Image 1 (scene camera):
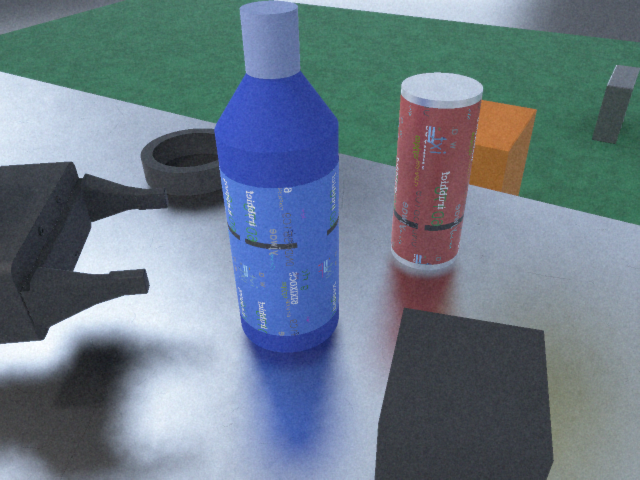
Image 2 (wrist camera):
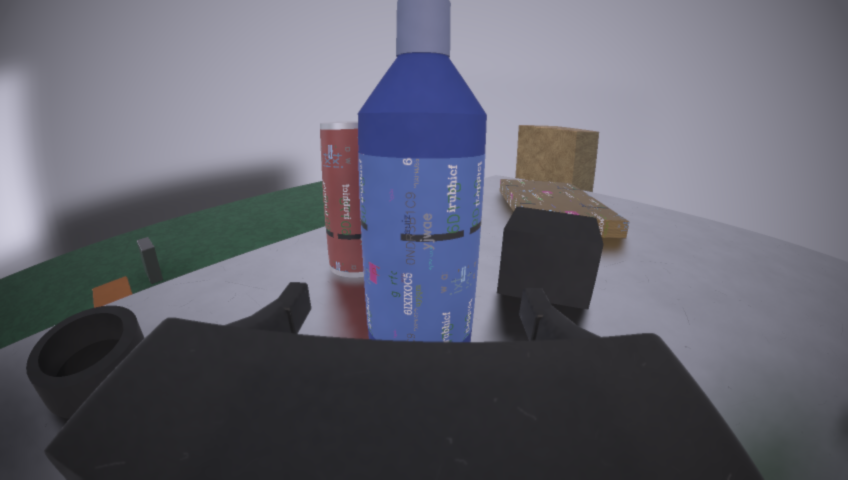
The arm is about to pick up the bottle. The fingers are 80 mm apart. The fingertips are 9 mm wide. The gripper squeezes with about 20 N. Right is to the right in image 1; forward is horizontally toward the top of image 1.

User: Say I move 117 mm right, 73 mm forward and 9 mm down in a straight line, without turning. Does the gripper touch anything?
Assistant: Yes.
